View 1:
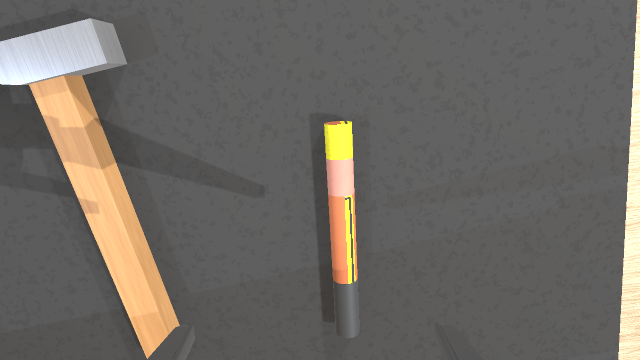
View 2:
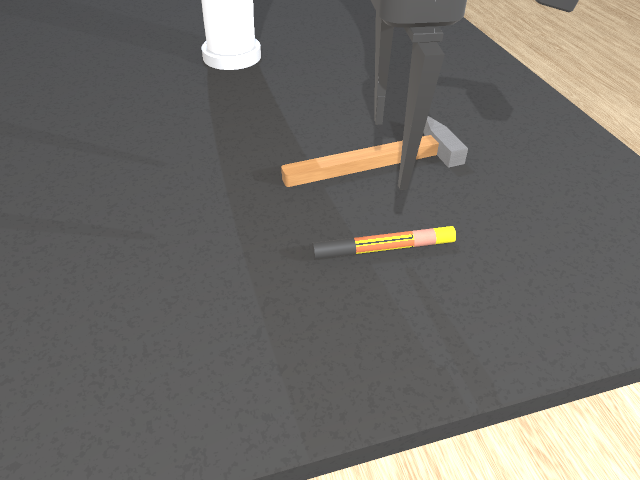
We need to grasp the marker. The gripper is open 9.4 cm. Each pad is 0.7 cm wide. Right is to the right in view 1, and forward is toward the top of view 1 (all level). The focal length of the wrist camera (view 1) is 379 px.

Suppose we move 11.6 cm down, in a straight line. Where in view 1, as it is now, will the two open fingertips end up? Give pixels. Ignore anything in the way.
(246, 220) and (382, 220)

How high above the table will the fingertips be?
-1.6 cm

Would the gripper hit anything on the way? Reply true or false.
true
